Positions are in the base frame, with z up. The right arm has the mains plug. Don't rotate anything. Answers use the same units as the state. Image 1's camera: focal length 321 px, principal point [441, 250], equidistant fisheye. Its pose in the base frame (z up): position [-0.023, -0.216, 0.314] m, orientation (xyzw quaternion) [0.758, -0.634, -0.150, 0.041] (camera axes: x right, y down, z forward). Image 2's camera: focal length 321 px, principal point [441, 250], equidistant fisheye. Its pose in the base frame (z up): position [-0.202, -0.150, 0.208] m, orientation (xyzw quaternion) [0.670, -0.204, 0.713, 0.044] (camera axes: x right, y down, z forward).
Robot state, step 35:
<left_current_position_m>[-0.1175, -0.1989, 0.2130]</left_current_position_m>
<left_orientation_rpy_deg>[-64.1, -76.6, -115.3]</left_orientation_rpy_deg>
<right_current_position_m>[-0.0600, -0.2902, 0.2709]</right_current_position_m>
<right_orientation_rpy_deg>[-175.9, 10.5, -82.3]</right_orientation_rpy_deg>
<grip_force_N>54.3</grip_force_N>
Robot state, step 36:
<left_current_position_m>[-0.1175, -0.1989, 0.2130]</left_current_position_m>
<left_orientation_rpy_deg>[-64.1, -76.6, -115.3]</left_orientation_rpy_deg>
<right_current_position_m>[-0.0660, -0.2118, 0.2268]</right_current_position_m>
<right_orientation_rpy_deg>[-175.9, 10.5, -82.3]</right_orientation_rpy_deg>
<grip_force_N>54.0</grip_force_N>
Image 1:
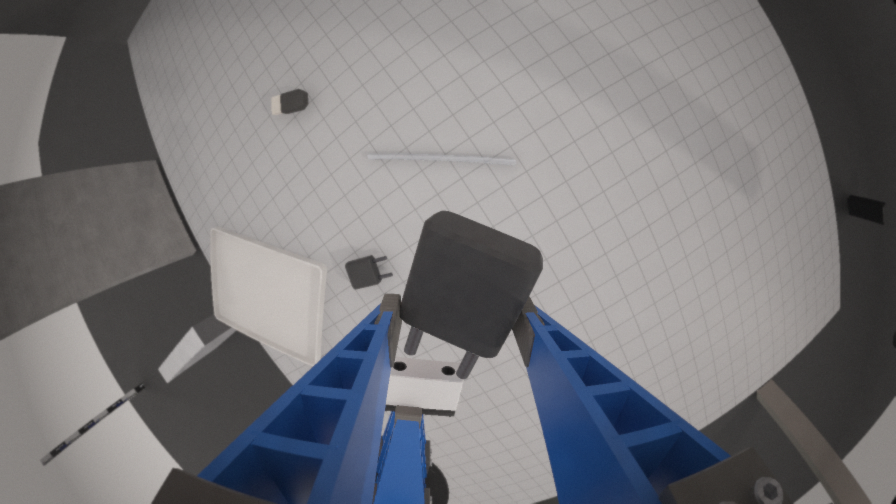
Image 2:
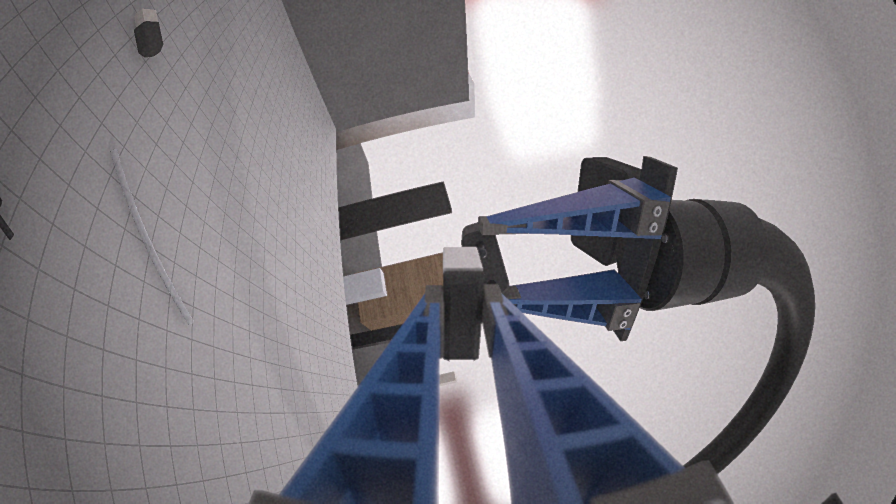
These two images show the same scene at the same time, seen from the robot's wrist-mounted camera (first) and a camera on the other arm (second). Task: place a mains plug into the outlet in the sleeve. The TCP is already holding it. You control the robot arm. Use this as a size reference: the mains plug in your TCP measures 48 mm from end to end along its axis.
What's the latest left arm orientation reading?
[-64.1, -76.6, -115.3]
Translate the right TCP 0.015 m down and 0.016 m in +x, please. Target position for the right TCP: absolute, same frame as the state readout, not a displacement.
[-0.0500, -0.2118, 0.2118]
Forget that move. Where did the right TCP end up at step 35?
[-0.0600, -0.2902, 0.2709]
